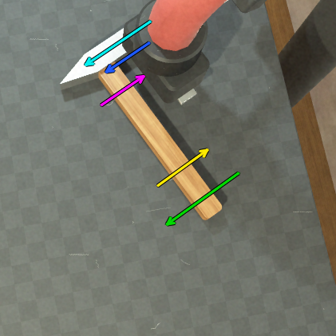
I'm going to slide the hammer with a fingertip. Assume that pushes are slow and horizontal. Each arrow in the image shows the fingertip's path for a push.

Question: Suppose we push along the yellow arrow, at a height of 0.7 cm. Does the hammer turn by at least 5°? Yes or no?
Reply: Yes
